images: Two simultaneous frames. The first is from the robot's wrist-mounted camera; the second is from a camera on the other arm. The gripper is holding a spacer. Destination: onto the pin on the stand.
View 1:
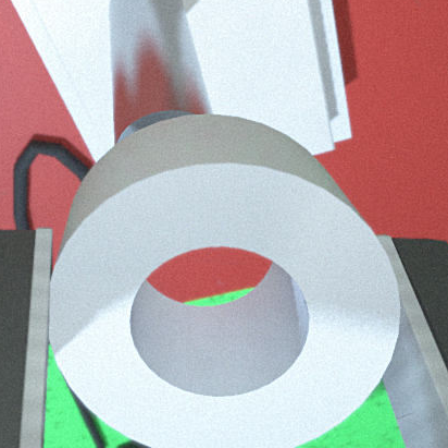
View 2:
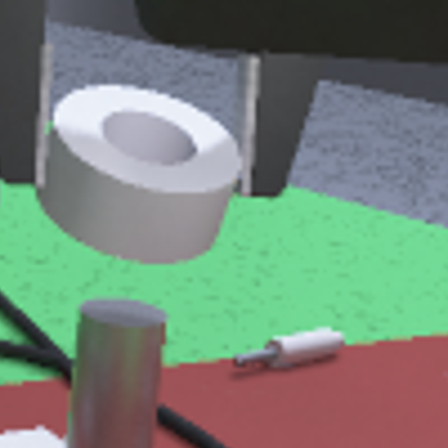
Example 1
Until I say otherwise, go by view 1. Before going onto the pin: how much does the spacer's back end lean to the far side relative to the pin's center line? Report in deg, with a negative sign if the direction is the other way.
-20
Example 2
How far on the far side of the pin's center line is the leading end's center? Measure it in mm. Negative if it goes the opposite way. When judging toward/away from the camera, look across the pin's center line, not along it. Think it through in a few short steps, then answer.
View 1: leading end at (203, 245), pin at (167, 152)
View 2: leading end at (126, 207), pin at (123, 311)
Let g be the gap along the axis, d the offset away from view 1's camera, and s the offset to the right in view 1
s ≈ 2.7 mm
In view 1 it looks 12.1 mm out along the axis: 0.66 g + 0.75 d - 0.02 s = 12.1
In view 2 it looks 18.9 mm out along the axis: 0.95 g + 0.27 d - 0.14 s = 18.9
Solving: g = 20.9 mm, d = -2.2 mm
Answer: -2.2
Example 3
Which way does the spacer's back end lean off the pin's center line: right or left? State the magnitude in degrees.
left, 1°
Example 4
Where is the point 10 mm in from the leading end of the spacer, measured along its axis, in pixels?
(212, 293)
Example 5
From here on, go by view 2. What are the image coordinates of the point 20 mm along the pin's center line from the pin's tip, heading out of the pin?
(133, 208)
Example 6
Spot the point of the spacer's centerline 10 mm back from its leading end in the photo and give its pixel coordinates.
(140, 161)
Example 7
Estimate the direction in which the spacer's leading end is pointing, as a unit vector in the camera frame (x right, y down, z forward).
[-0.22, 0.86, 0.47]
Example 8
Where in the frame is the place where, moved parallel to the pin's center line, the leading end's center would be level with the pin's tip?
(115, 316)
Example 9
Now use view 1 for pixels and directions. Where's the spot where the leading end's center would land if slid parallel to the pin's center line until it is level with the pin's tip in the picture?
(183, 139)
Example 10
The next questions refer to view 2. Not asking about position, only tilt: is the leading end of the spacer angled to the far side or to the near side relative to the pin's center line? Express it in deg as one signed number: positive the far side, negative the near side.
18
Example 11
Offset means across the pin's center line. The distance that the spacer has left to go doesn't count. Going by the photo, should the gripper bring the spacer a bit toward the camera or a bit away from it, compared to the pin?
A bit away from the camera, 3.2 mm.
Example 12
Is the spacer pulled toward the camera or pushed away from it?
pulled
